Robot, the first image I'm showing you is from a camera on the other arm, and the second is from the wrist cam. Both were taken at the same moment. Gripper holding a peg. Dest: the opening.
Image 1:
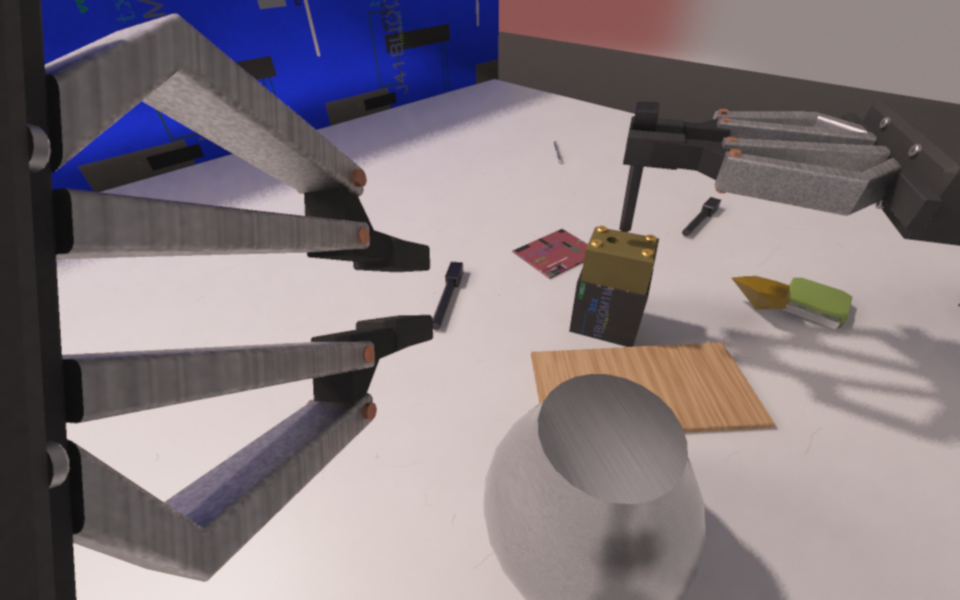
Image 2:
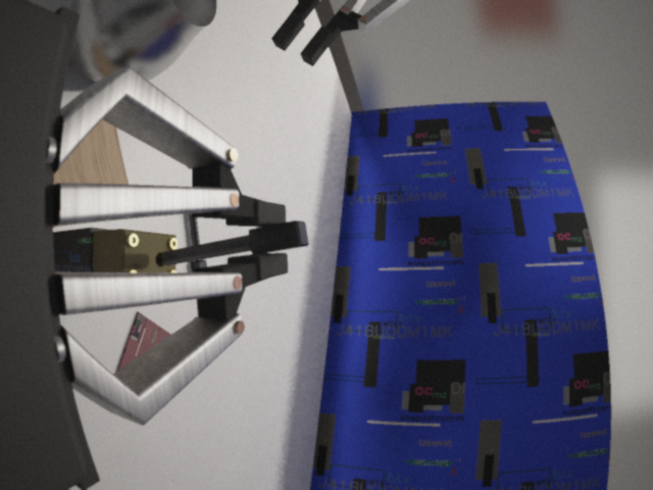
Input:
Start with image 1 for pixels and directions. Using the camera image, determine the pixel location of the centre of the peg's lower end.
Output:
(625, 228)

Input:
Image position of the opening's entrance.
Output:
(613, 239)

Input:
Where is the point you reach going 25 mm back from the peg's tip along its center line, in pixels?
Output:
(631, 193)

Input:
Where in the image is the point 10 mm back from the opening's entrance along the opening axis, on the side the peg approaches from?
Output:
(615, 226)

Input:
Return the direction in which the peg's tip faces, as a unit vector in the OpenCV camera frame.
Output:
[0.10, 0.68, 0.73]

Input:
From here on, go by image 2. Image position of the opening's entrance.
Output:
(160, 259)

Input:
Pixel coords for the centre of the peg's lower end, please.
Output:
(166, 258)

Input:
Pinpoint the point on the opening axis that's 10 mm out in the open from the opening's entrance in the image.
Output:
(174, 259)

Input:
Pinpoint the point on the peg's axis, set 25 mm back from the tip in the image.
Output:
(204, 251)

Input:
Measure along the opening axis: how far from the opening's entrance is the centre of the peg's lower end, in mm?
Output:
10.0 mm

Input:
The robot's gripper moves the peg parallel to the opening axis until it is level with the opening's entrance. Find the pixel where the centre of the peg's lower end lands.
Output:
(153, 258)

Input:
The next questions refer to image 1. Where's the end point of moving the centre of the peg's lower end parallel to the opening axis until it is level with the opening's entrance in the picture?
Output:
(622, 241)

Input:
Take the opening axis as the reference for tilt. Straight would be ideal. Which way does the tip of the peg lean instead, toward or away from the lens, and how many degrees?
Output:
Away from the lens, 7.3°

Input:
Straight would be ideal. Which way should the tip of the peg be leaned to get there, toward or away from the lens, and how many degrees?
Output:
Toward the lens, 7.3°

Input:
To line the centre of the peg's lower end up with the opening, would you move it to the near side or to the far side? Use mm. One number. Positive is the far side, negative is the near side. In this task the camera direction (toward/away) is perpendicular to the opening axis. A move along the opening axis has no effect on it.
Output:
0.7

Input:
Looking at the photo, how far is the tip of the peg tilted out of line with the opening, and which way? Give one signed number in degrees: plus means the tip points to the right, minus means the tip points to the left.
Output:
1.9°

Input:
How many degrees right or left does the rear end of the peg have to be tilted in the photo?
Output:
1.9° right.

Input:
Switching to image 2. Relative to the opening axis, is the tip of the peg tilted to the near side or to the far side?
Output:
near side

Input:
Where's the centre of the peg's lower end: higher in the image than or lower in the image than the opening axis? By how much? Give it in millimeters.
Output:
0.6 mm higher
